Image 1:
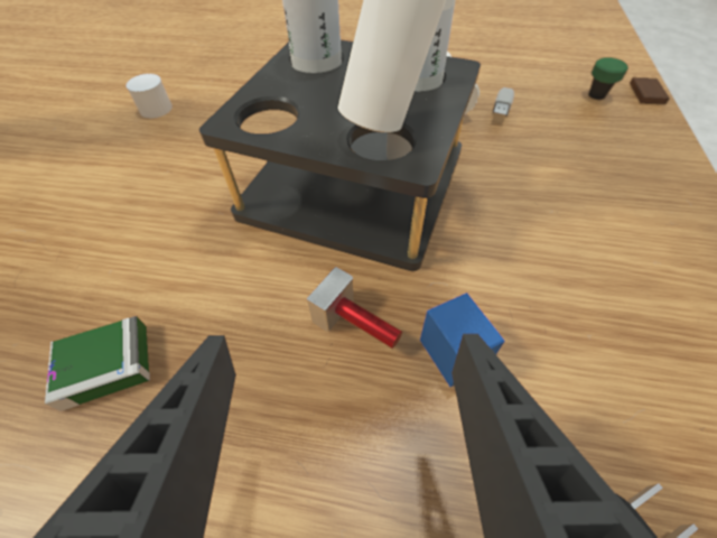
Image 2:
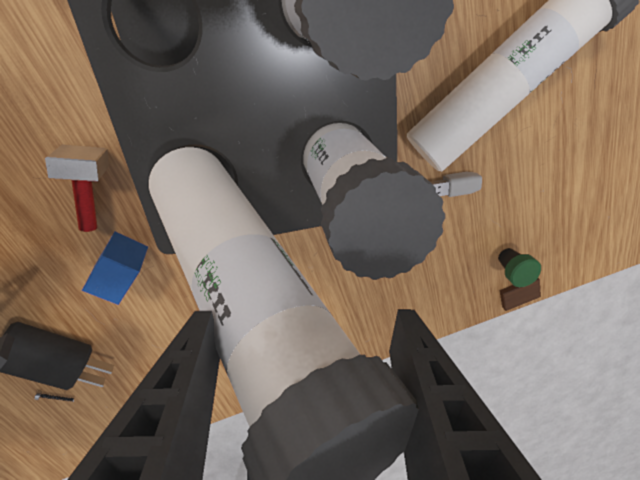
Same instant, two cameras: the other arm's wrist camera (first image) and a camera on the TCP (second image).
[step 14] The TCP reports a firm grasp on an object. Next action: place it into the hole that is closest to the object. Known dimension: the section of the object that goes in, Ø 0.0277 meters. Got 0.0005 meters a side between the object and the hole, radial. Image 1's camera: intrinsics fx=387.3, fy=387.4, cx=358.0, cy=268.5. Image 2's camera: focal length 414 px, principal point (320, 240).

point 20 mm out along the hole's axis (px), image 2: (194, 203)
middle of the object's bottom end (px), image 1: (369, 118)
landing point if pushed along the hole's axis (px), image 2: (189, 172)
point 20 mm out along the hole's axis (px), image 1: (383, 94)
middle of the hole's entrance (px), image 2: (198, 182)
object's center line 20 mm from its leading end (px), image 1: (384, 68)
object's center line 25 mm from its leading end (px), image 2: (207, 216)
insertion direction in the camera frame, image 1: [0.02, 0.59, 0.81]
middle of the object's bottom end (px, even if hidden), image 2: (187, 181)
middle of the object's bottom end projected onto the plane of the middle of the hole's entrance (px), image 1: (369, 138)
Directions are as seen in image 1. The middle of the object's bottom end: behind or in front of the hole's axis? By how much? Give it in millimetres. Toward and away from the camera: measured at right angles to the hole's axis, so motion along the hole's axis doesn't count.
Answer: 0.4 mm in front
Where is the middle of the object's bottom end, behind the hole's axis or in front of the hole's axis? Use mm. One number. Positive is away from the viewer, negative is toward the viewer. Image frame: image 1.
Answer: -0.4
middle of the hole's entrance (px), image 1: (381, 137)
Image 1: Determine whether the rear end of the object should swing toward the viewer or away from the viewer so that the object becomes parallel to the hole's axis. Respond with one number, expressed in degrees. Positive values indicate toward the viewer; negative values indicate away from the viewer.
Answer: +13
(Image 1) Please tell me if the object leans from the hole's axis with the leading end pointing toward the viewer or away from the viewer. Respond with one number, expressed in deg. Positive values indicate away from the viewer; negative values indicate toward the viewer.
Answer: -13
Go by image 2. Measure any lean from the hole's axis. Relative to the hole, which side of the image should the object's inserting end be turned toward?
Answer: Right
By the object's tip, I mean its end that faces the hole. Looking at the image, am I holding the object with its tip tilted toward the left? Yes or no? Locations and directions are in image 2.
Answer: Yes
